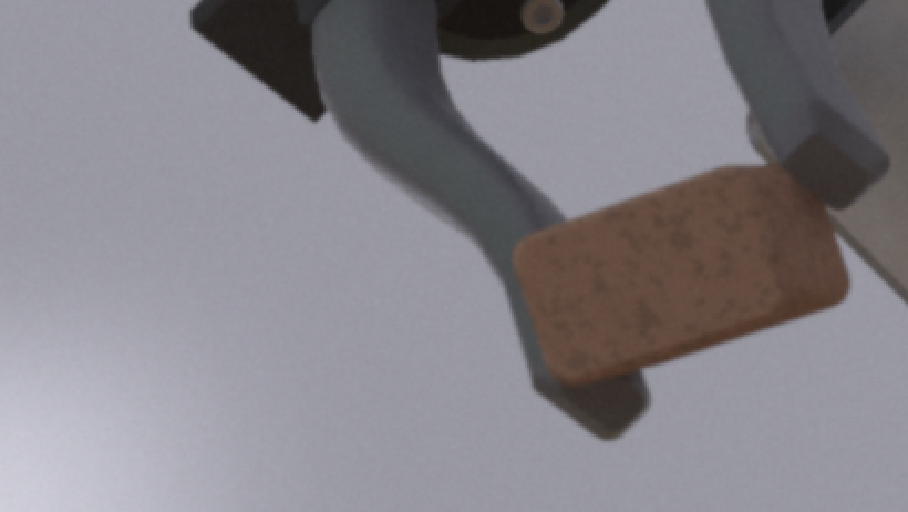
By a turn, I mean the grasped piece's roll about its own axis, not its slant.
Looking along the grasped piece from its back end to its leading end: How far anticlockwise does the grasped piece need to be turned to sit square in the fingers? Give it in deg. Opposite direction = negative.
-25.5
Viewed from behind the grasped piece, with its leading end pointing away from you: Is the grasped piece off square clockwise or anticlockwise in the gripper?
anticlockwise
